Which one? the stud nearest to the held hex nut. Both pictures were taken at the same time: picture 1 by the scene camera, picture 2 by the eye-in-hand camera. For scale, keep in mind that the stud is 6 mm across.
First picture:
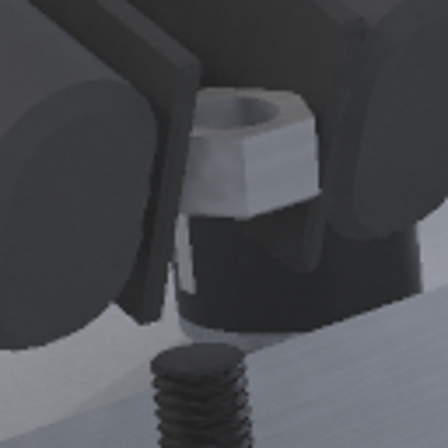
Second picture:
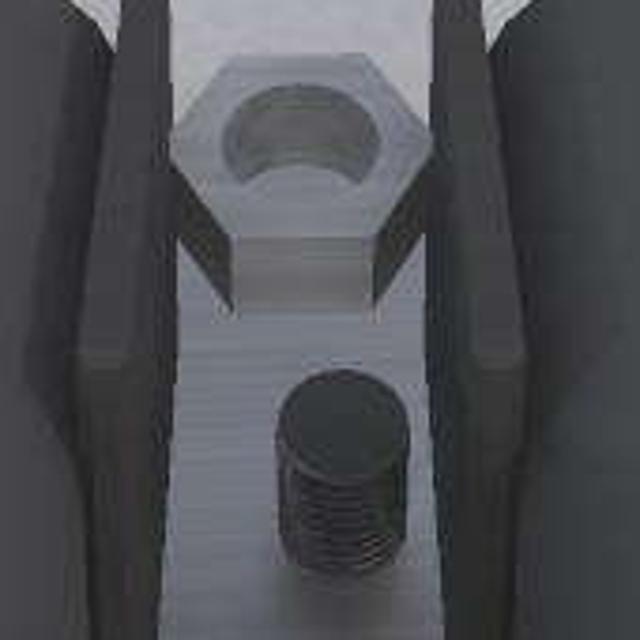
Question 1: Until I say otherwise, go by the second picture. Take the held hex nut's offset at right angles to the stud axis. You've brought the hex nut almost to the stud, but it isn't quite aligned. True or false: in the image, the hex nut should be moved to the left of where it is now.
False
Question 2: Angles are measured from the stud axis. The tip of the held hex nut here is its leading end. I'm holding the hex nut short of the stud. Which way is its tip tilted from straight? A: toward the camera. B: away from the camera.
A
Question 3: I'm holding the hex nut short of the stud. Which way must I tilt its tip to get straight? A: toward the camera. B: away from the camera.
B
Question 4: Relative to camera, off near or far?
Far
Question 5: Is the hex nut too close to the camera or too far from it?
Too far
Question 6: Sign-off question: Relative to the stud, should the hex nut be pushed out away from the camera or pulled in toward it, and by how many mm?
In toward the camera, 3.0 mm
